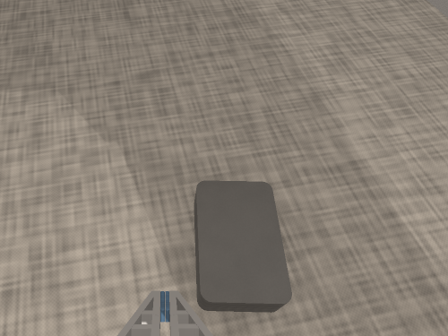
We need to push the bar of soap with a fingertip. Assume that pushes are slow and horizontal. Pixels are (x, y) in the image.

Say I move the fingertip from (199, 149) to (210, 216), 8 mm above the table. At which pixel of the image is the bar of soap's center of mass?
(236, 242)

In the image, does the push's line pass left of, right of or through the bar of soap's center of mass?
Left of it

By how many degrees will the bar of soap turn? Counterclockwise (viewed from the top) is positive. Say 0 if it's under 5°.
6
